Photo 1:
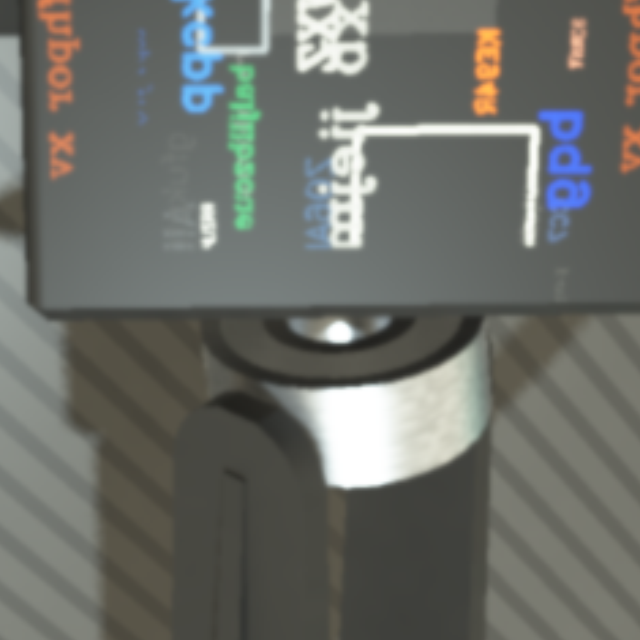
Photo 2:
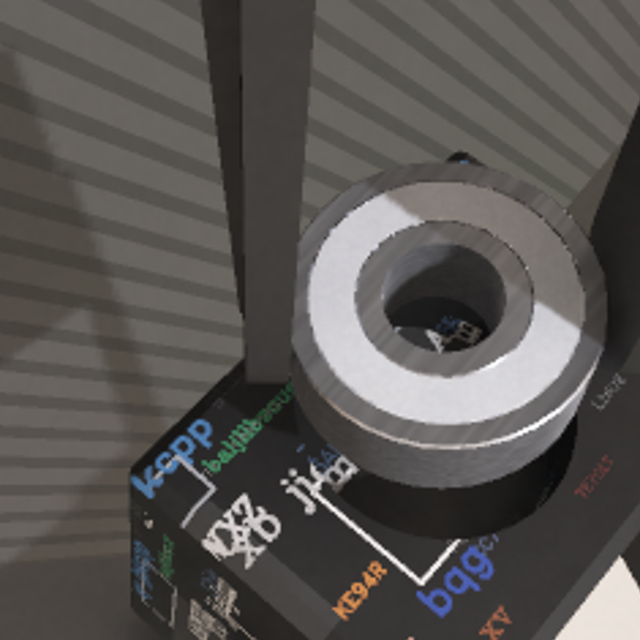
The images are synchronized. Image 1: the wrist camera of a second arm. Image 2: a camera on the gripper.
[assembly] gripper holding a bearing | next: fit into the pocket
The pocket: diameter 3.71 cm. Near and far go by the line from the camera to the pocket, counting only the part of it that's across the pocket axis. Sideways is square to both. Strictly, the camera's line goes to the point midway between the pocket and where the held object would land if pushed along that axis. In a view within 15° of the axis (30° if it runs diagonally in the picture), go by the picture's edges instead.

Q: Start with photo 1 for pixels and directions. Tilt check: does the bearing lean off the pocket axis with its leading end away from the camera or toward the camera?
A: toward
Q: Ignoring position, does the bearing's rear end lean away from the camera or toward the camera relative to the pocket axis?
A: away
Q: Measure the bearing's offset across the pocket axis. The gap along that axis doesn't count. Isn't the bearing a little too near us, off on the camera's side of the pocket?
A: No
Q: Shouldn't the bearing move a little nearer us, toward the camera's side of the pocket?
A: Yes
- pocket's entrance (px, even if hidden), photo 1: [342, 229]
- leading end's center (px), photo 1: [339, 313]
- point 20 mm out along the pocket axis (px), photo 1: [338, 379]
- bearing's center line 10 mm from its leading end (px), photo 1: [346, 381]
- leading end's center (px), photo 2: [435, 346]
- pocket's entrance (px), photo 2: [435, 403]
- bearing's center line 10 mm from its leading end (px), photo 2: [441, 308]
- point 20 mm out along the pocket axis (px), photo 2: [473, 329]
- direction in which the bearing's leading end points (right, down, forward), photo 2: [0.09, 0.40, 0.91]
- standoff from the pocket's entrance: 12 mm
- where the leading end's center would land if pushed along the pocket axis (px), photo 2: [414, 391]
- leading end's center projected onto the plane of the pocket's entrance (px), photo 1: [341, 221]
